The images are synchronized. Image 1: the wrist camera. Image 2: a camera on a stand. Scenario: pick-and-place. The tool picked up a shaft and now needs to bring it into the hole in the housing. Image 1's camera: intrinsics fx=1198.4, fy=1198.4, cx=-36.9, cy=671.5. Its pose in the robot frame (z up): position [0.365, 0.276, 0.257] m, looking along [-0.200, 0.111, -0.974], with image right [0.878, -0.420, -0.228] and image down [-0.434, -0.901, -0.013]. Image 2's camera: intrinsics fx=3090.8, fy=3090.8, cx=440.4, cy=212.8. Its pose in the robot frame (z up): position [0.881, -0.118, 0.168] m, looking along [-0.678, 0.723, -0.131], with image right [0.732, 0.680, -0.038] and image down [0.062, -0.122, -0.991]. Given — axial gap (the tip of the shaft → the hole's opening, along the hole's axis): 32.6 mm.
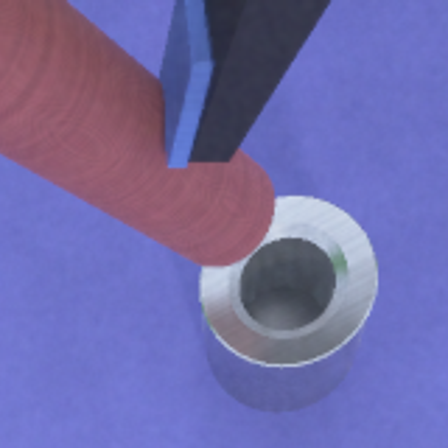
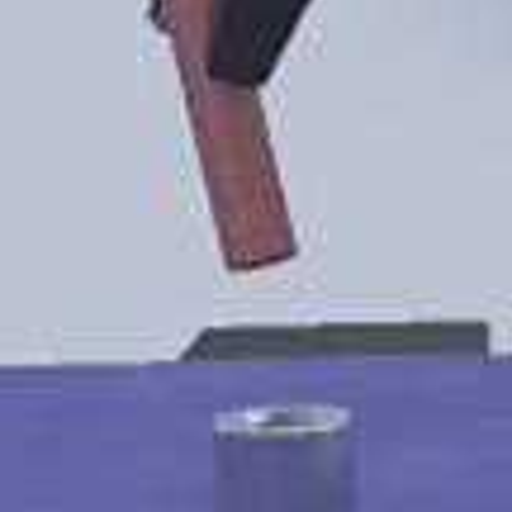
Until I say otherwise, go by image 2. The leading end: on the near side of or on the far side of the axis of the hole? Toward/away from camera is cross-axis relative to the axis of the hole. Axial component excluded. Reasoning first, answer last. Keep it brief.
Image 2: leading end at (262, 263), hole at (282, 418)
Image 1: leading end at (222, 211), hole at (287, 280)
Let g be the gap along the axis, d the offset away from image 2's camera, and s the offset to the right in image 2
s ≈ -2.8 mm
In image 2 it looks 34.0 mm out along the axis: 0.98 g + 0.19 d = 34.0
In image 1 it looks -10.8 mm across the axis (right is positive): -0.98 d + 0.21 s = -10.8
Solving: g = 32.7 mm, d = 10.4 mm
=> far side

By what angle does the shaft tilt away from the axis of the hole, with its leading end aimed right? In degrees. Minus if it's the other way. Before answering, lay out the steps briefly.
Leading end at (262, 263)
50 mm back along its center line: (209, 46)
If it were straight, that would be at (252, 35)
The difference has a component of 43.3 px left
At about 4.57 px/mm, that's 43.3 / 4.57 = 9.5 mm
Its back end leans asin(9.5 / 50) = 11° that way, so its leading end points right
=> 11

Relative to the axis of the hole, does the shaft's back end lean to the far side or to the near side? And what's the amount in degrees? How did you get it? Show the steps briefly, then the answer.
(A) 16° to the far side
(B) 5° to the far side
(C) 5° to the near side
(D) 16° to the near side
If it were straight, the shaft would be seen about 82° from end-on
It's seen about 98° from end-on
Its back end leans 98 - 82 = 16° to the far side, so its leading end points to the near side
=> A

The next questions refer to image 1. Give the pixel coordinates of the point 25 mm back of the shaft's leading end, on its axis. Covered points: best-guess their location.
(158, 167)

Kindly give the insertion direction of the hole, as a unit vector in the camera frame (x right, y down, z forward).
[0.23, 0.01, 0.97]

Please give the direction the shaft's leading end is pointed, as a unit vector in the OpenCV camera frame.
[0.53, -0.08, 0.84]

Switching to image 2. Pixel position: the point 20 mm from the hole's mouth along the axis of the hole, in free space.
(278, 327)

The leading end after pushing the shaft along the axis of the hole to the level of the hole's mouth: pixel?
(269, 409)

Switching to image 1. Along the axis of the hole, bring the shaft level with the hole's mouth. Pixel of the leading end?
(225, 281)

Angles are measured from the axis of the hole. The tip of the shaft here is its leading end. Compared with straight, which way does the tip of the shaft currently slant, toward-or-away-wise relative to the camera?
Away from the camera

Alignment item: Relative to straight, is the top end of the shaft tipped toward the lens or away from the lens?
The top end is tipped 6° toward the lens.
